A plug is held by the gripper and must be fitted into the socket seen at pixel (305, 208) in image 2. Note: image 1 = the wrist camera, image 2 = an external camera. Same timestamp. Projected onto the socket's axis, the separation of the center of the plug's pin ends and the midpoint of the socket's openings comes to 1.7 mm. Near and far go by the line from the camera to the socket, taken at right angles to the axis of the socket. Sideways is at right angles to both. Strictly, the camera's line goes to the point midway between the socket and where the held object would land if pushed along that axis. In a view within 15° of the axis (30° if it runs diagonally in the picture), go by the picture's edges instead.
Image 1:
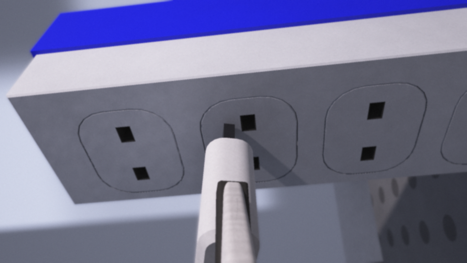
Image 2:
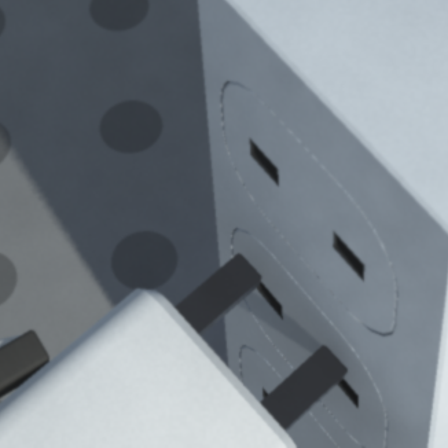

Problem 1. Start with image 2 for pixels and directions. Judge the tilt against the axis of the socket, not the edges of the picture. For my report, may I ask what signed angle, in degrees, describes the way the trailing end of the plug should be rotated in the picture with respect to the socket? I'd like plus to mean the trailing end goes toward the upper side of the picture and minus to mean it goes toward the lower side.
+6°

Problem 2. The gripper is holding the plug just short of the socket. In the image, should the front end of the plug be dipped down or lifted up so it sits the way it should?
down

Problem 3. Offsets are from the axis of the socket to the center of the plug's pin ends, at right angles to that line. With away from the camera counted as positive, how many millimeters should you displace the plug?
-34.1 mm

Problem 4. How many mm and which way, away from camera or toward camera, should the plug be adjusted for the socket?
34.1 mm toward the camera.

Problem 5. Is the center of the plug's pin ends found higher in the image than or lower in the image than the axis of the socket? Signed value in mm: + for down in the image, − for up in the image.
13.1

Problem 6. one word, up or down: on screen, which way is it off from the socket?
down

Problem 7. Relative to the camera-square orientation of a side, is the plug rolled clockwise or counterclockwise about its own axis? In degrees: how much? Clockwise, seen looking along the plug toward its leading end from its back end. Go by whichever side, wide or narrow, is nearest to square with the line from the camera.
7° counterclockwise

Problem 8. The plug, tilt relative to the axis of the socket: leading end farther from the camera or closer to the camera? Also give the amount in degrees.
3° farther

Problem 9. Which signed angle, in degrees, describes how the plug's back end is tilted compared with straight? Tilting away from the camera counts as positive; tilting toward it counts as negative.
-3°

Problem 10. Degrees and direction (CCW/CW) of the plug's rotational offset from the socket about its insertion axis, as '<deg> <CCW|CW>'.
13 CW

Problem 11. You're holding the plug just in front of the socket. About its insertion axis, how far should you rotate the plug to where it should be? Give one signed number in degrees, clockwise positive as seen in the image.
-13°
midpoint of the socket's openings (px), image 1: [133, 155]
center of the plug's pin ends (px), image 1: [225, 153]
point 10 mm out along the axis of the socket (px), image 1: [128, 173]
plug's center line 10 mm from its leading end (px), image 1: [224, 169]
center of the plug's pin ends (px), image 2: [292, 313]
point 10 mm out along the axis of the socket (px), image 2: [256, 241]
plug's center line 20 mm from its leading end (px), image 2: [209, 386]
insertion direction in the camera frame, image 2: [0.81, -0.47, 0.36]
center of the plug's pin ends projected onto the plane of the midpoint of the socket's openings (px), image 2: [300, 307]
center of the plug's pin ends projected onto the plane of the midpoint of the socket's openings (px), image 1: [225, 149]

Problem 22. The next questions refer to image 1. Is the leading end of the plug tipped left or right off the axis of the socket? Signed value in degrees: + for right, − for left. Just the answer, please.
2

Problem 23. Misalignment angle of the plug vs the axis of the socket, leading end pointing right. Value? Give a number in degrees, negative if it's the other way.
2
